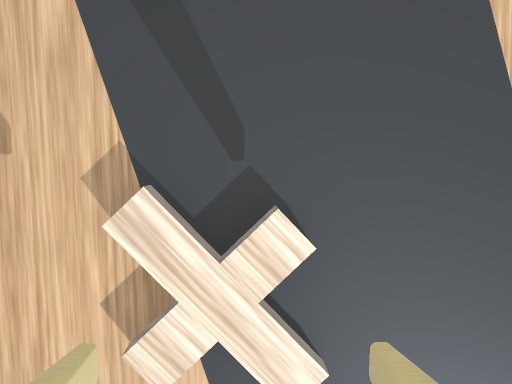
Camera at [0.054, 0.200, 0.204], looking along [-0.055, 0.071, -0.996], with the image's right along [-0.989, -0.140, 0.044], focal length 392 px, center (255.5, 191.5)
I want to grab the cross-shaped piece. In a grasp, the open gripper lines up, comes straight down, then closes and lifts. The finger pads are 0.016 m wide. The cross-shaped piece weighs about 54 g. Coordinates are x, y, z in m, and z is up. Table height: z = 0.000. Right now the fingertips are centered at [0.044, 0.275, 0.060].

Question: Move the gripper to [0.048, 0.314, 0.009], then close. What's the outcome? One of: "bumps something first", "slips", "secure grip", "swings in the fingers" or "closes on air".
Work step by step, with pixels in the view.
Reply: Open fingertips: [118, 382] and [317, 380]
Their height above the table: 0.009 m
Way in: a finger hits the cross-shaped piece at [322, 375].
Answer: bumps something first

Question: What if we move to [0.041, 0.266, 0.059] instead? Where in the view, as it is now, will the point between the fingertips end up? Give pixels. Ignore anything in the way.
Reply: [249, 337]

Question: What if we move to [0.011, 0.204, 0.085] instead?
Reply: [374, 193]
